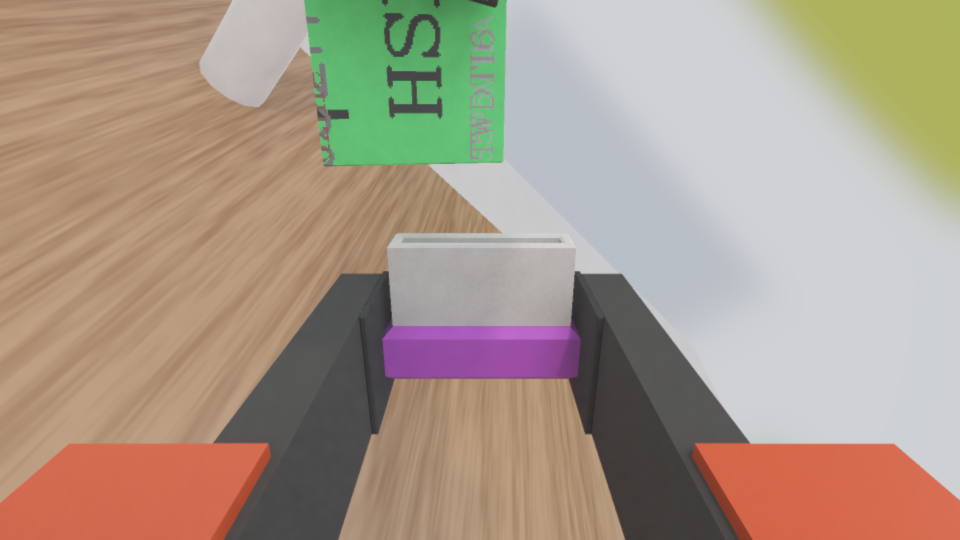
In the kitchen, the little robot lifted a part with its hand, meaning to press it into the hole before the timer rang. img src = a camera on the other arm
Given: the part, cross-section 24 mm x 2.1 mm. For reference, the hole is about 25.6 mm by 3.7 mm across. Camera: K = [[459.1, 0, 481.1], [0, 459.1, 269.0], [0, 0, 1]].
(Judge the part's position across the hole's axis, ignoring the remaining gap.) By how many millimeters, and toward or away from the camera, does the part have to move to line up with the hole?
6.5 mm away from the camera.
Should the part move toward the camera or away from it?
away
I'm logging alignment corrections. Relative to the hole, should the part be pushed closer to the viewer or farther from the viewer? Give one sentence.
It should be pushed farther from the viewer.
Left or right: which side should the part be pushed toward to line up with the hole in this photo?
right
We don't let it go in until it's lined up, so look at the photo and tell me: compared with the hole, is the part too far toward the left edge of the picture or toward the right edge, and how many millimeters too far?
Toward the left edge, 9.4 mm
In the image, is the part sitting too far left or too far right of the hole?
Left
